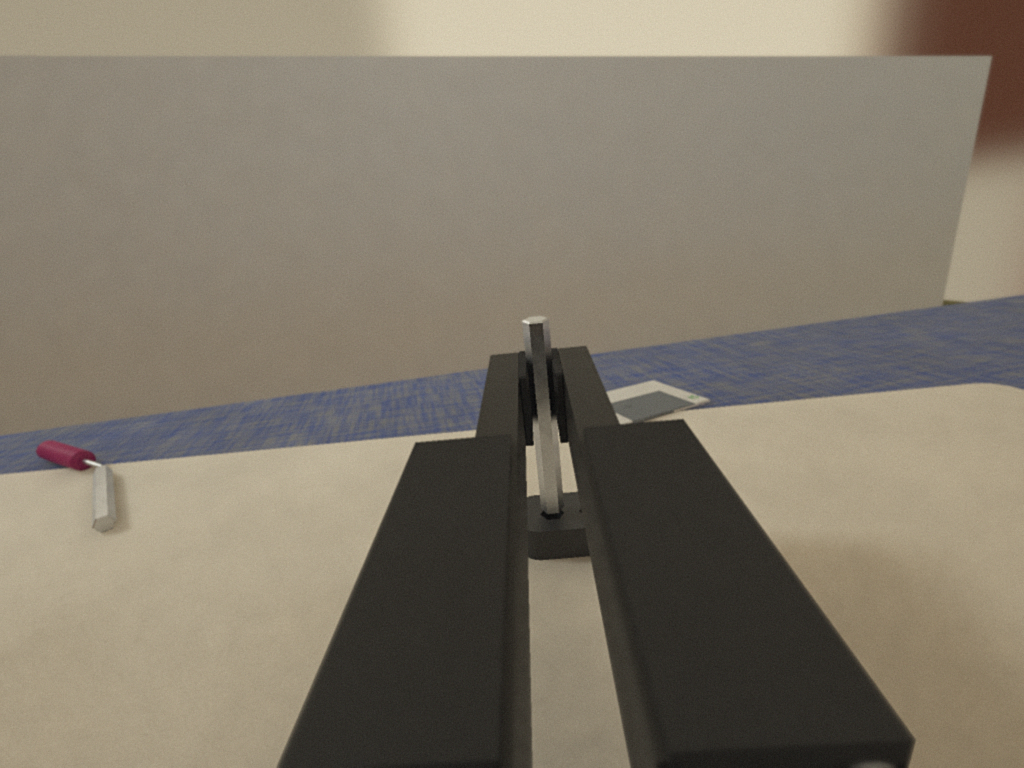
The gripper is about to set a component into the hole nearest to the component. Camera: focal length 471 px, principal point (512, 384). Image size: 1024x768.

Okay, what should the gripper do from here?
Tilt the component's tail end 4° away from the camera, pivoting on its tip. Turn it 3° counterclockwise, as seen from its tail end. Then guide it straight in.
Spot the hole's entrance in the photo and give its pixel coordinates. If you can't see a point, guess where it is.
(552, 513)
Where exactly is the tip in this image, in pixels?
(552, 508)
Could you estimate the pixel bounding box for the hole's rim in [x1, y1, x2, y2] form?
[540, 507, 563, 519]
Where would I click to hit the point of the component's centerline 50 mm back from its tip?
(539, 365)
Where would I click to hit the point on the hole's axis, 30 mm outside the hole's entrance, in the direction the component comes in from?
(547, 429)
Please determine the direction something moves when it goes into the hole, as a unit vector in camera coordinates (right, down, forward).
[0.08, 0.95, 0.30]
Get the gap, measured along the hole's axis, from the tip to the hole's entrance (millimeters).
2.0 mm
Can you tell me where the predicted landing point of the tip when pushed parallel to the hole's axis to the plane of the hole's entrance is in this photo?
(552, 513)
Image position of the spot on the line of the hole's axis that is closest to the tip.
(551, 508)
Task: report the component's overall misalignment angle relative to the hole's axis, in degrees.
5°
